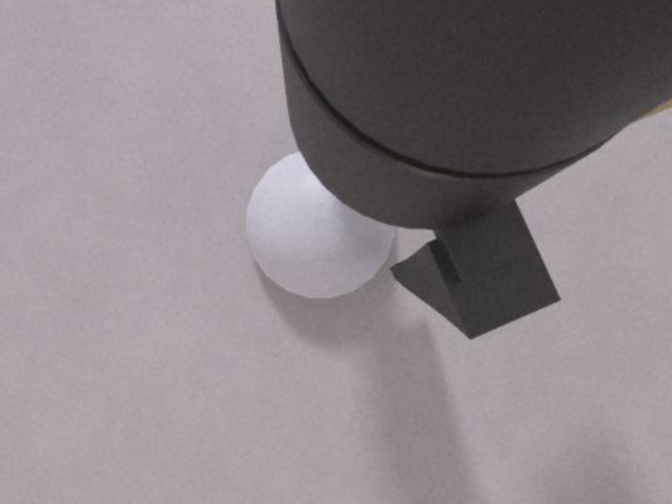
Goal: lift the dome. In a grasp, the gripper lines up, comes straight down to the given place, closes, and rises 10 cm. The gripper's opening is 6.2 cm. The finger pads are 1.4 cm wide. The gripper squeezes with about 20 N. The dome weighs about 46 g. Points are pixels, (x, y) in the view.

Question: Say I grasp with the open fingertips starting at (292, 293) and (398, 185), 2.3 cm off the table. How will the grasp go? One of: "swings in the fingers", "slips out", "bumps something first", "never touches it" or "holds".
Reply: slips out
